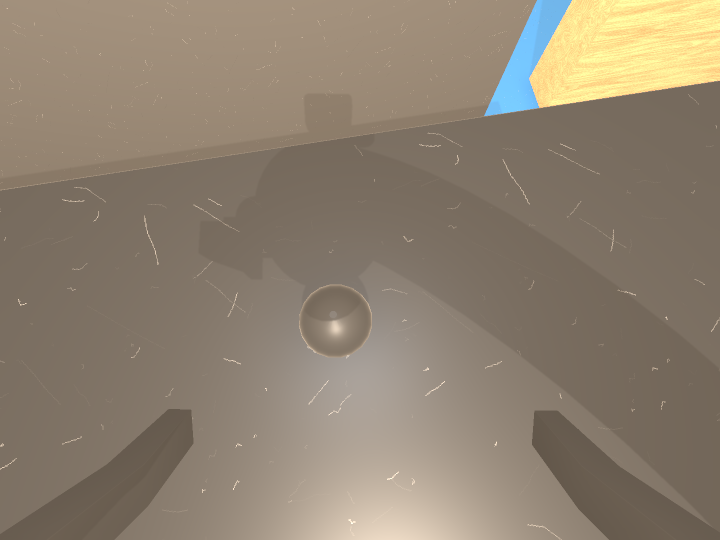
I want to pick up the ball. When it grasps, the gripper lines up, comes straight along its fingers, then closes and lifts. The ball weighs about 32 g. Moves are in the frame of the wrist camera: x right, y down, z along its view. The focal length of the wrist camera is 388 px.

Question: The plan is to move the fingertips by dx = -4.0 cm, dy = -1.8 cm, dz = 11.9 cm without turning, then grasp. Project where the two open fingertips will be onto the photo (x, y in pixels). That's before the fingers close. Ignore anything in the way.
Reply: (211, 321) and (384, 321)

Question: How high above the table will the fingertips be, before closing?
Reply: 2.9 cm

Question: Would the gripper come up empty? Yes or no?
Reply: No
